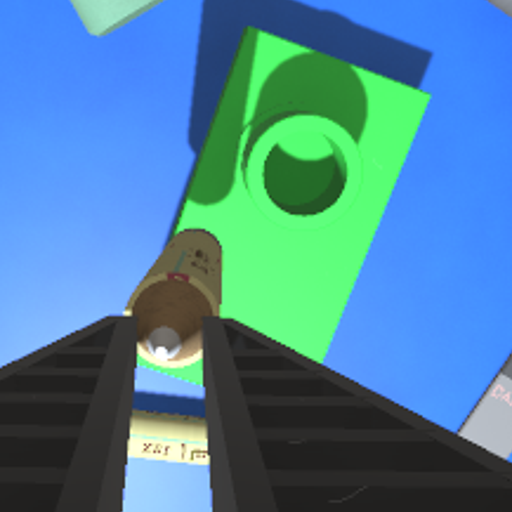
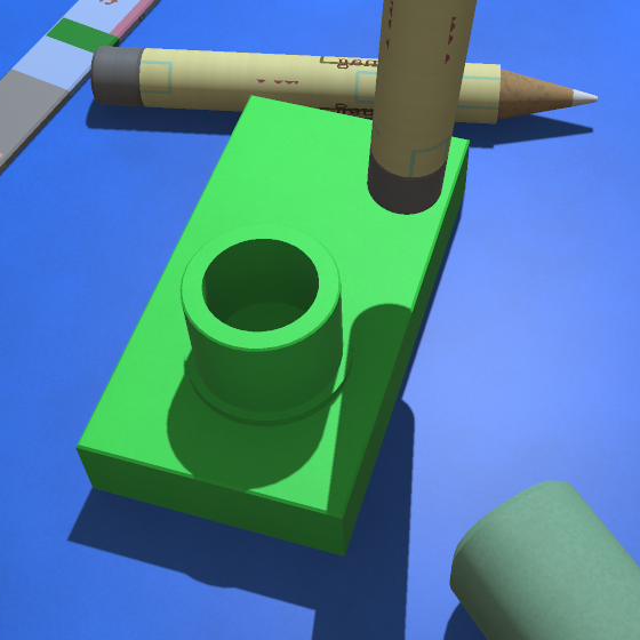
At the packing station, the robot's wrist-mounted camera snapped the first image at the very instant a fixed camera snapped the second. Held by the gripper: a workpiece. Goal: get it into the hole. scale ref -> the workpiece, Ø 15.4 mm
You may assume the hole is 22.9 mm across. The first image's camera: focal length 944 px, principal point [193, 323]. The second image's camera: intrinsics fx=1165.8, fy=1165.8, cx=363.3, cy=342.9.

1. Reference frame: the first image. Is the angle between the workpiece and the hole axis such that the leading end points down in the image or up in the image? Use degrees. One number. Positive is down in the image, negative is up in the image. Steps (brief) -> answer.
Leading end at [194, 255]
50 mm back along its center line: [186, 277]
If it were straight, that would be at [199, 300]
The difference has a component of 22.3 px up in the image
At about 4.46 px/mm, that's 22.3 / 4.46 = 5.0 mm
Its tail end leans asin(5.0 / 50) = 6° that way, so its leading end points down in the image
Answer: 6

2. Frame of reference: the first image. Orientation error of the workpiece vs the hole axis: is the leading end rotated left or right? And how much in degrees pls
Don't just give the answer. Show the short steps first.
Leading end at [194, 255]
50 mm back along its center line: [186, 277]
If it were straight, that would be at [199, 300]
The difference has a component of 12.5 px left
At about 4.57 px/mm, that's 12.5 / 4.57 = 2.7 mm
Its tail end leans asin(2.7 / 50) = 3° that way, so its leading end points right
Answer: Right, 3°

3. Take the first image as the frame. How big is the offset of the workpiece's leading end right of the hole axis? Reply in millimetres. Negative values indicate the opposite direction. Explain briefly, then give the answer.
Leading end at [194, 255], hole at [305, 174]
Gap along the axis ≈ 2.3 mm
Pushed straight in, it lands at [194, 253]
Its miss has a component of 109.4 px left
Scale that way ≈ 3.7 px/mm
Offset = 109.4 / 3.7 = 29.6 mm
Answer: -29.6

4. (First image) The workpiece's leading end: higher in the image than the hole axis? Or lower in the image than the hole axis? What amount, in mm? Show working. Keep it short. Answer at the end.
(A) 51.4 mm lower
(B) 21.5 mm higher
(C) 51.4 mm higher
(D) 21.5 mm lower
Leading end at [194, 255], hole at [305, 174]
Gap along the axis ≈ 2.3 mm
Pushed straight in, it lands at [194, 253]
Its miss has a component of 79.5 px down in the image
Scale that way ≈ 3.69 px/mm
Offset = 79.5 / 3.69 = 21.5 mm
Answer: D
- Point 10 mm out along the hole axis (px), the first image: [310, 178]
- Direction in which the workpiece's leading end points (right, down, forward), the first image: [0.03, -0.17, 0.99]
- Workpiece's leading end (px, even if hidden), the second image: [404, 186]
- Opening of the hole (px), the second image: [260, 283]
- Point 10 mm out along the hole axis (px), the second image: [256, 251]
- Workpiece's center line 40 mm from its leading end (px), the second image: [423, 48]
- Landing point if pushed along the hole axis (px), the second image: [404, 194]
